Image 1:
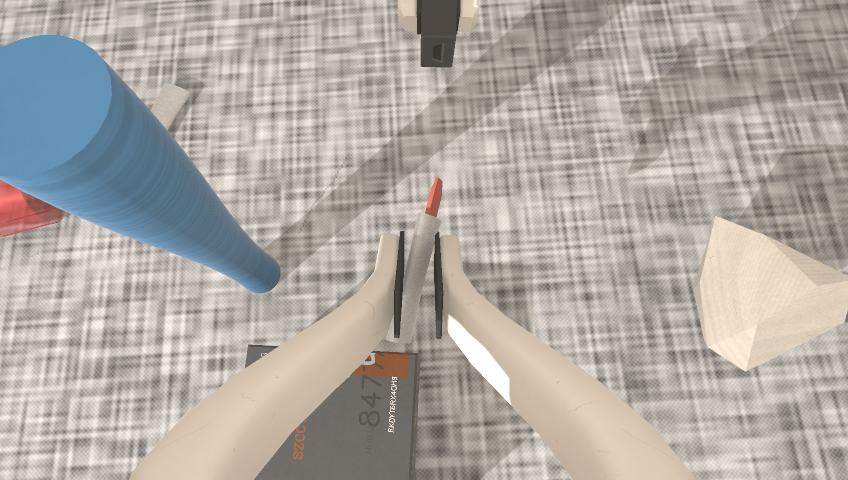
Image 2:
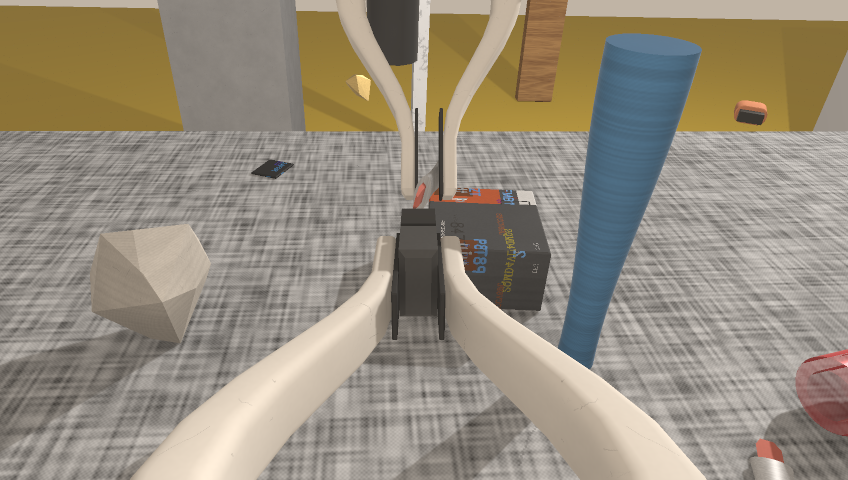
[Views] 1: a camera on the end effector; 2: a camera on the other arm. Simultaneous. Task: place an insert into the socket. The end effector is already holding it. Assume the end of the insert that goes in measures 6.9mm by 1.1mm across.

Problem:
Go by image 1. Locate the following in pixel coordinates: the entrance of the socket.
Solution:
(437, 53)
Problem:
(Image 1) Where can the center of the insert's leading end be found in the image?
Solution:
(439, 179)
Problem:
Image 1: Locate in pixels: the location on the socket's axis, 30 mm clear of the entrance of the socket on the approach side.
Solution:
(435, 184)
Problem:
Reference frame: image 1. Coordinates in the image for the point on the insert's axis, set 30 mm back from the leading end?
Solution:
(405, 313)
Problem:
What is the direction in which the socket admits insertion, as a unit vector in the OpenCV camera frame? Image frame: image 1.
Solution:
[0.02, -0.99, 0.14]
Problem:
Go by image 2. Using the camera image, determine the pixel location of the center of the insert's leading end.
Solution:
(415, 201)
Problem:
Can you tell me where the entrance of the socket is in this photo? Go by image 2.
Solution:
(418, 237)
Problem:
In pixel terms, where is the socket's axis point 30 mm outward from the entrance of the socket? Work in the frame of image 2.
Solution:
(418, 195)
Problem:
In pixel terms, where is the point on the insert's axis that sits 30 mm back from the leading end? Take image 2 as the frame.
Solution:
(436, 176)
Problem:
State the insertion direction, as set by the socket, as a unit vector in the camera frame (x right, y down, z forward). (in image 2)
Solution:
[0.00, 0.39, -0.92]
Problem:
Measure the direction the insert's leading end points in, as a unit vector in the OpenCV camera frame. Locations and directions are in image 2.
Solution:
[-0.23, 0.33, -0.92]
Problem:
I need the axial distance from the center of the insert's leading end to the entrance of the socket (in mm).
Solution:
28.4 mm
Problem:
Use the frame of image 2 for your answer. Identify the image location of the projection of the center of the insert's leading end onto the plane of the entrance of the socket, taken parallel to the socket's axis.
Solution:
(414, 242)
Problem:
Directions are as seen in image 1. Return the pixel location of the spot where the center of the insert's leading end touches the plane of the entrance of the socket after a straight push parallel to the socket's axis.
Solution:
(440, 55)
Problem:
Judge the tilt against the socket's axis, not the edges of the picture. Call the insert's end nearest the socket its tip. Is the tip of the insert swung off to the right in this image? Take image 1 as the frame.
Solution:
Yes.
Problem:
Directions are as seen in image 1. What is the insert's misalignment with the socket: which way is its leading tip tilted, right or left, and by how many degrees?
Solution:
Right, 13 degrees
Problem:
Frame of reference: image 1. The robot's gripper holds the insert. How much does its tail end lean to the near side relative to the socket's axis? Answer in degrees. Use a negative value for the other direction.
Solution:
-3
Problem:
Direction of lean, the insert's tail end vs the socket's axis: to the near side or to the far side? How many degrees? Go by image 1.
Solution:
Far side, 3 degrees
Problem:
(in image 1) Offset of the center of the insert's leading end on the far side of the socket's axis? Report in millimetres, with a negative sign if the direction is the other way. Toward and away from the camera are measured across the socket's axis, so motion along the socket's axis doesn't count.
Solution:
1.2
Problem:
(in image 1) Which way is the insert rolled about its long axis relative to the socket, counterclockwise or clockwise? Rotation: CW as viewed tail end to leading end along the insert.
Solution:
Counterclockwise
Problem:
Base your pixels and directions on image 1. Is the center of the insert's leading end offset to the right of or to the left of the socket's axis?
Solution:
Right
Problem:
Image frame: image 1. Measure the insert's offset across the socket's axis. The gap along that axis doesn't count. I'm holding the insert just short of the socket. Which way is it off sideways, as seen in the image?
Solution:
Right.
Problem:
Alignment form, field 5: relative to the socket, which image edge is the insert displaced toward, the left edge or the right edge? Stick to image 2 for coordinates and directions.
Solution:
Left edge
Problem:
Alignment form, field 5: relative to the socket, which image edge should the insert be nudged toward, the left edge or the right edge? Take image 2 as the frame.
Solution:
Right edge
